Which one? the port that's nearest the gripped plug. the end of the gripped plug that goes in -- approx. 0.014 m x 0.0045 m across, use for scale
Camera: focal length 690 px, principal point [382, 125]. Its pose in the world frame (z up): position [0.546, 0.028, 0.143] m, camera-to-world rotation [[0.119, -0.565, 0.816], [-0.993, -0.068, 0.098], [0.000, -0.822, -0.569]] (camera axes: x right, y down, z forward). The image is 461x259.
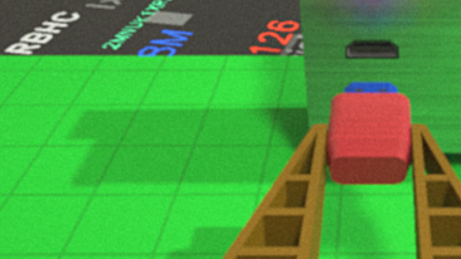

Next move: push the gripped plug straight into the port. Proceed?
Yes. It's lined up and straight, so push it straight in.

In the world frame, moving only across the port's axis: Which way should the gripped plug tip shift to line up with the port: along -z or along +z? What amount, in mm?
+z, 0.1 mm

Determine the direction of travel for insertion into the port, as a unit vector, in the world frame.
[0.99, 0.12, 0.00]

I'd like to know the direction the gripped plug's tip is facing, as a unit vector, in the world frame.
[0.99, 0.12, 0.00]

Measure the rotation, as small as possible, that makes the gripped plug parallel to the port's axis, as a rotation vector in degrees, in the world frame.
[0, 0, 0]

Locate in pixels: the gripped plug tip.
[371, 89]

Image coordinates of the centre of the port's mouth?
[372, 49]

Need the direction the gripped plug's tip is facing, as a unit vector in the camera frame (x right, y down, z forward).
[0.00, -0.57, 0.82]

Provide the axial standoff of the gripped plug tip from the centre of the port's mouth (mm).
21.9 mm

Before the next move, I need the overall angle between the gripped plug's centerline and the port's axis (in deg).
0.1 degrees
